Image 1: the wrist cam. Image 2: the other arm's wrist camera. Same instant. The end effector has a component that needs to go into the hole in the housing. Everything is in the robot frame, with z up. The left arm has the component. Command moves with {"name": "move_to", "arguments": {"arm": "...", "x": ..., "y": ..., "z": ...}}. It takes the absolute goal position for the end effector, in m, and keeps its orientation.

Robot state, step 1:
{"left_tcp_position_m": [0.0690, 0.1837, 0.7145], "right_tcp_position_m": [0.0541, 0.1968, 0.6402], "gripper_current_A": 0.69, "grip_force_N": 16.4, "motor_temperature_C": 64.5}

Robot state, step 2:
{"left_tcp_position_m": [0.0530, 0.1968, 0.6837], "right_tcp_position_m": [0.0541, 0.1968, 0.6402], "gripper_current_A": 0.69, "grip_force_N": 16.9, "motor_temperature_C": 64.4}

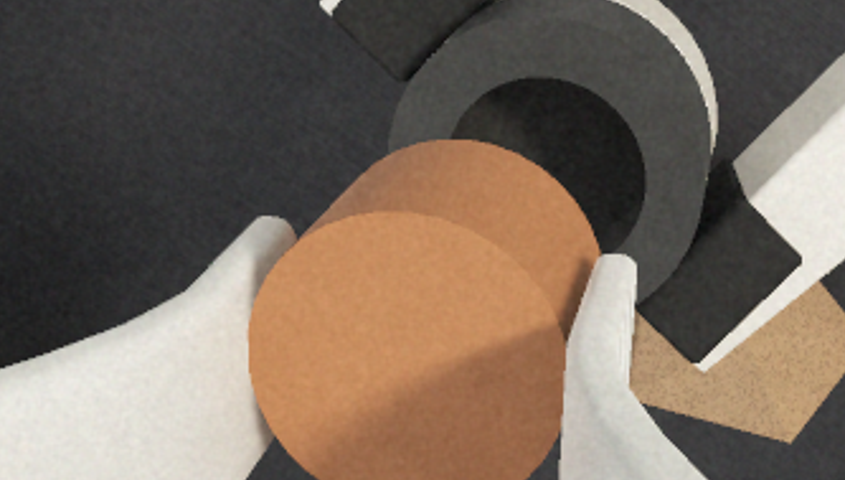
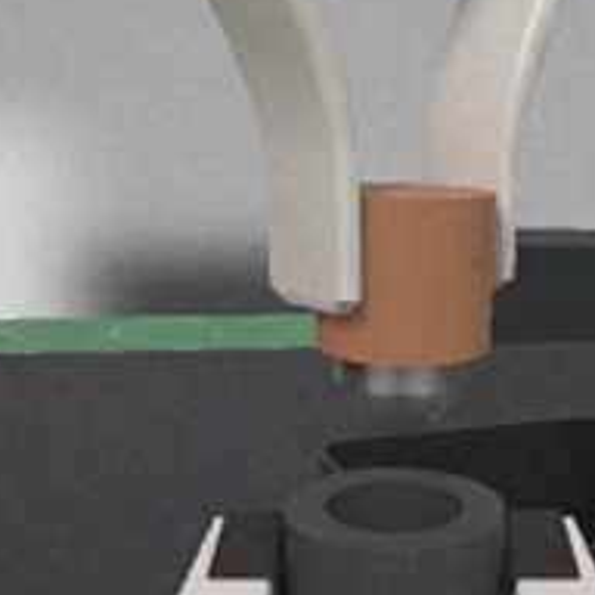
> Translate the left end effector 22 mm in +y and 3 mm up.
{"name": "move_to", "arguments": {"arm": "left", "x": 0.0530, "y": 0.2188, "z": 0.6867}}
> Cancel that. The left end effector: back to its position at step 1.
{"name": "move_to", "arguments": {"arm": "left", "x": 0.0690, "y": 0.1837, "z": 0.7145}}
